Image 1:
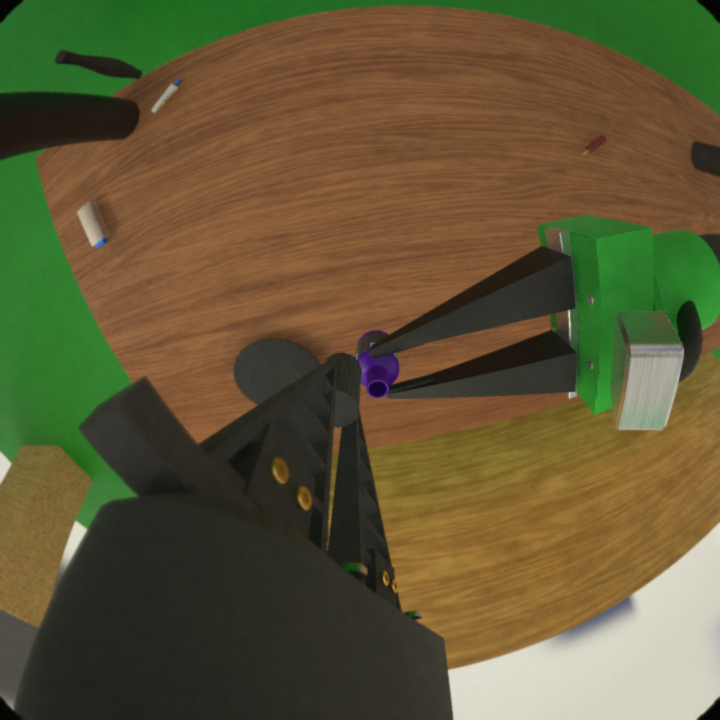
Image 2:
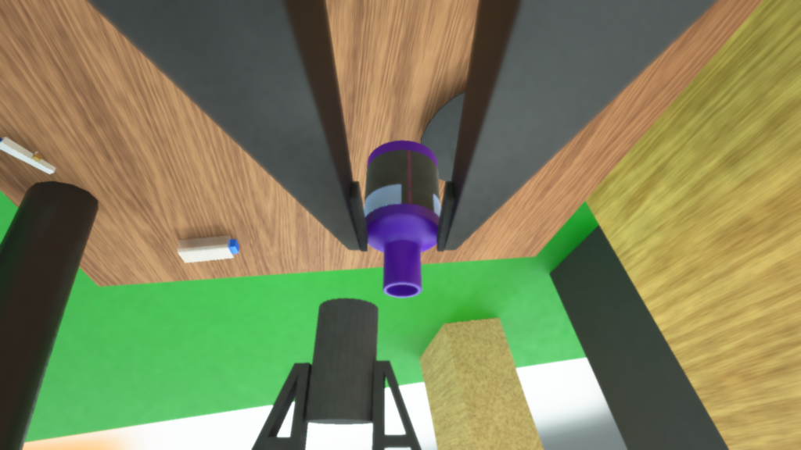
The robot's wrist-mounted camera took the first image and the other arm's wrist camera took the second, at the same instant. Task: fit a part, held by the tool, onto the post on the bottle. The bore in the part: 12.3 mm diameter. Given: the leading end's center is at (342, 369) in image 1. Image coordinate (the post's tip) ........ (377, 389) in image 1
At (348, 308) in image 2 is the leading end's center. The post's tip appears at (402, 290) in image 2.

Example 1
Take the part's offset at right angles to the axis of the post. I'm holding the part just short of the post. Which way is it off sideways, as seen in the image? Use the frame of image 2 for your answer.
Left.
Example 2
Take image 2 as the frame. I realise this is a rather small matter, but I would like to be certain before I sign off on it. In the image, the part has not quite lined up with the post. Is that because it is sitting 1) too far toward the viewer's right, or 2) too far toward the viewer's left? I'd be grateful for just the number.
2
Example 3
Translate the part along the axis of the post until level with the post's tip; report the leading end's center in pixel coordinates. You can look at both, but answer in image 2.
(349, 305)
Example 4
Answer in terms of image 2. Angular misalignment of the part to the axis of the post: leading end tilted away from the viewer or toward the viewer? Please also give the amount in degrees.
0.0°
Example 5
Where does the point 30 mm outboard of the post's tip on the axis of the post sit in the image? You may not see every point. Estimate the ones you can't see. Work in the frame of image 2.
(402, 413)
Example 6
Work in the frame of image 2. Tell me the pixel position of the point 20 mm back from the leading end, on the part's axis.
(343, 380)
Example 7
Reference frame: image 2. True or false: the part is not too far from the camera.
False
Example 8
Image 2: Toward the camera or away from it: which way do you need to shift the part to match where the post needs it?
Toward
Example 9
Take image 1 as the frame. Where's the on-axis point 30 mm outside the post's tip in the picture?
(378, 431)
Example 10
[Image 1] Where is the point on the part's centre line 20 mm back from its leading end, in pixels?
(338, 394)
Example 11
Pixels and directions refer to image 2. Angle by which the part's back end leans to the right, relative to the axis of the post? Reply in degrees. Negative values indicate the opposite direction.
0.0
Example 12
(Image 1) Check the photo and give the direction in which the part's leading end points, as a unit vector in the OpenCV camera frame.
[0.03, -0.46, 0.89]
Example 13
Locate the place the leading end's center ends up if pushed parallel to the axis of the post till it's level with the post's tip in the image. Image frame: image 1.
(342, 368)
